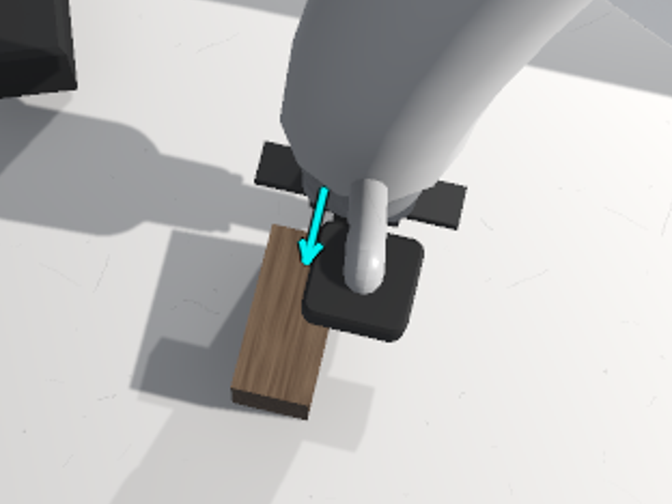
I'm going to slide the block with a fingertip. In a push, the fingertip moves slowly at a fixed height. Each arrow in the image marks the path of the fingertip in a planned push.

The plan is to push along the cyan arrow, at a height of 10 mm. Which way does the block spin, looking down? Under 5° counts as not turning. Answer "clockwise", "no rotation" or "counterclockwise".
no rotation
